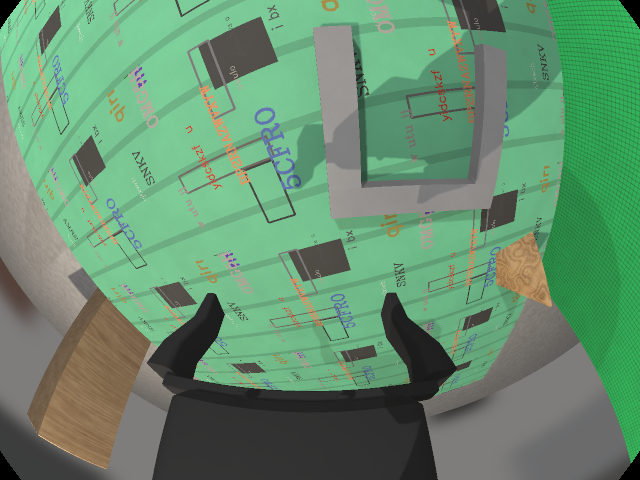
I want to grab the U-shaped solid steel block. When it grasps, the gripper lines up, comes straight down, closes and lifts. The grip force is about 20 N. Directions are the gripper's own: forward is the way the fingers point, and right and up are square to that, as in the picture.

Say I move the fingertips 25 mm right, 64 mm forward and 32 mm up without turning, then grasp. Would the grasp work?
No

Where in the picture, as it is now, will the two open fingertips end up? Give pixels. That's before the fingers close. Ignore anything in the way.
(276, 194) and (403, 194)

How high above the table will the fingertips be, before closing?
16 mm

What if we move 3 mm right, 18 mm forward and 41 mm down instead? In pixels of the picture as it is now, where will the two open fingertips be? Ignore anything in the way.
(249, 323) and (371, 323)

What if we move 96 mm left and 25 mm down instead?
(120, 315) and (213, 330)

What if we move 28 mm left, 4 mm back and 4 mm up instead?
(171, 301) and (326, 308)

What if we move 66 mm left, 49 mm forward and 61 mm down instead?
(189, 304) and (277, 309)
